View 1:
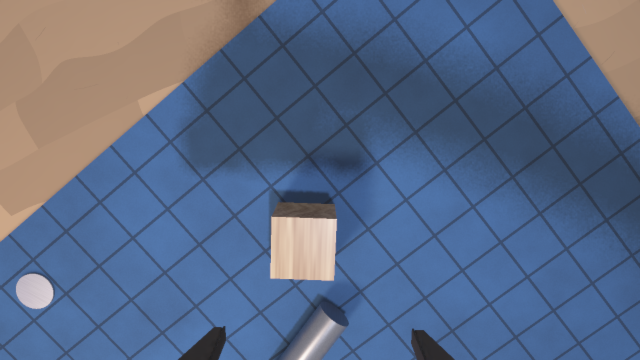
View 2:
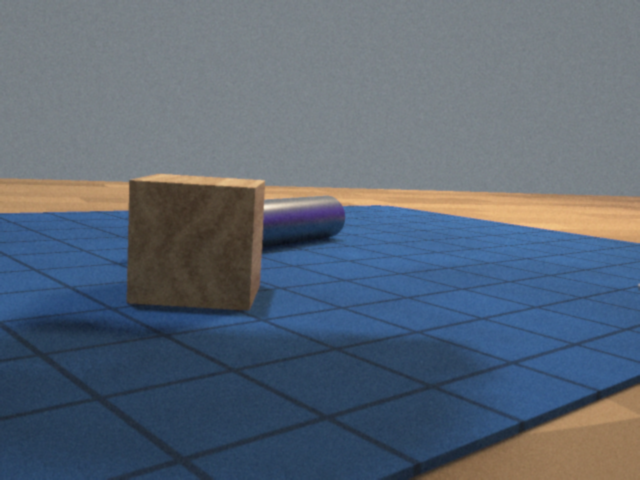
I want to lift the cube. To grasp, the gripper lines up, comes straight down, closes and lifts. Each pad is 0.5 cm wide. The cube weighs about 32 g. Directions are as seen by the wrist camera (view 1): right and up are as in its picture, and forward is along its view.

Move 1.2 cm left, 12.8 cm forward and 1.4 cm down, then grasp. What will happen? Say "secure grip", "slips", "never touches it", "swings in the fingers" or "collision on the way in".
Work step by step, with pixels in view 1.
Open fingertips: [251, 282] and [348, 283]
Their height above the table: 2.3 cm
Way in: clear.
Between the pads: nothing. They close 0.6 cm to the side of it.
Answer: never touches it

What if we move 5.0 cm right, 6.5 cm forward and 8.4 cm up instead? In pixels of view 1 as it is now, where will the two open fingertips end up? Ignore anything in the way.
[359, 111] and [485, 112]

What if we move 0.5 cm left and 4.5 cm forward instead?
[236, 296] and [376, 298]

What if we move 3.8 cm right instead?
[341, 333] and [527, 336]

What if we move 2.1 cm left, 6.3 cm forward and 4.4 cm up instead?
[210, 193] and [338, 195]

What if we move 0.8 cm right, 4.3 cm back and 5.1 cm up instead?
[218, 176] and [485, 180]
